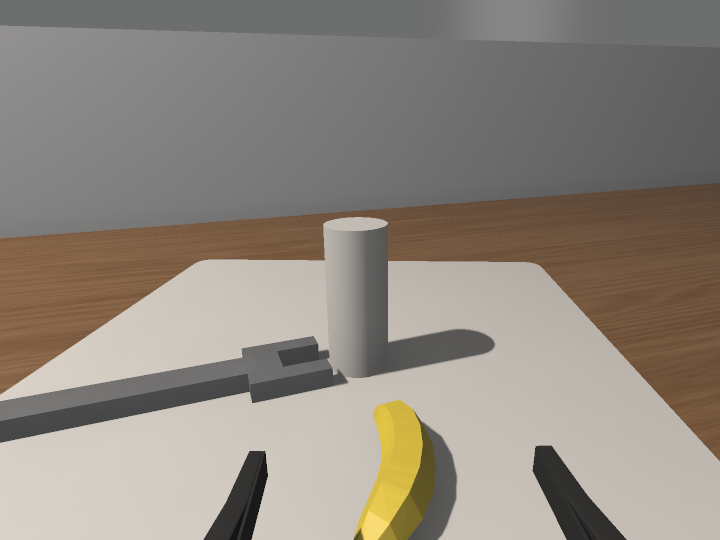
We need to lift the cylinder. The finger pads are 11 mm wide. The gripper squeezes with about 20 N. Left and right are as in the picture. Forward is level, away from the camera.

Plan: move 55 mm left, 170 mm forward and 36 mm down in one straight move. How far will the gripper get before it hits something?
About 121 mm

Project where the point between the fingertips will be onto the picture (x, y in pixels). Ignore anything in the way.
[305, 338]
